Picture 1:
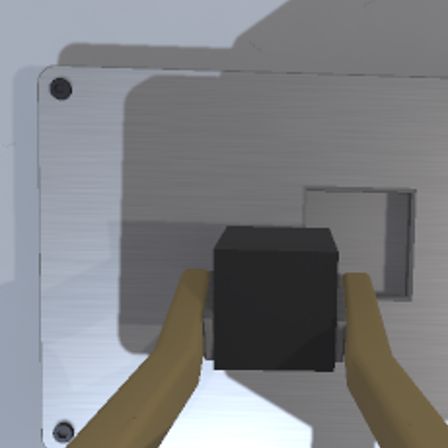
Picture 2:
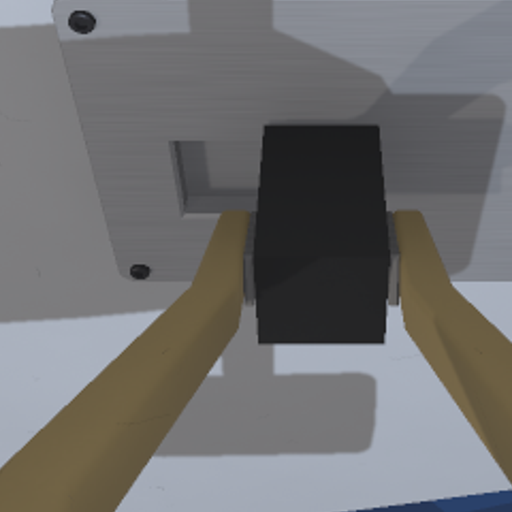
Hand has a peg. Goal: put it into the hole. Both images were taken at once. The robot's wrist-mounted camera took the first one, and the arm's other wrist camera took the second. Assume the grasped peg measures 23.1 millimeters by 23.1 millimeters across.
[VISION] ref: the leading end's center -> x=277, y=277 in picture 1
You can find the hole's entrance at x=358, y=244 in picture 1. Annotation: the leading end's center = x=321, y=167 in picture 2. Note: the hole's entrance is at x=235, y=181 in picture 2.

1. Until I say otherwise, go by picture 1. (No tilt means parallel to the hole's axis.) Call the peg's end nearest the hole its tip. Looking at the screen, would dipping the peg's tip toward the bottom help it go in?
Yes
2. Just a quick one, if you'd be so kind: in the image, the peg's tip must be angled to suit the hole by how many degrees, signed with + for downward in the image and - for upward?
+7.2°
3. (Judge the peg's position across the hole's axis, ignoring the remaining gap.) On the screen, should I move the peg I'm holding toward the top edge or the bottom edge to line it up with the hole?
top
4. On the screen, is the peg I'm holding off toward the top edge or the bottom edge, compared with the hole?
bottom
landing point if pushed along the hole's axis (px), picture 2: x=321, y=157
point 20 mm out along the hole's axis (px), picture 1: x=366, y=246
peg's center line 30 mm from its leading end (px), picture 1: x=275, y=306
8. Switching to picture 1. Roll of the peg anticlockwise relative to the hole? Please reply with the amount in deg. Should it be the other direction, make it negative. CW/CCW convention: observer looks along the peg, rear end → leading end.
0.0
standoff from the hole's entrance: 2.6 mm
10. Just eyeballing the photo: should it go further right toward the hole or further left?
It should go further right.
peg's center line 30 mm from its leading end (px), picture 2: x=321, y=282
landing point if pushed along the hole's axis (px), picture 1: x=277, y=276
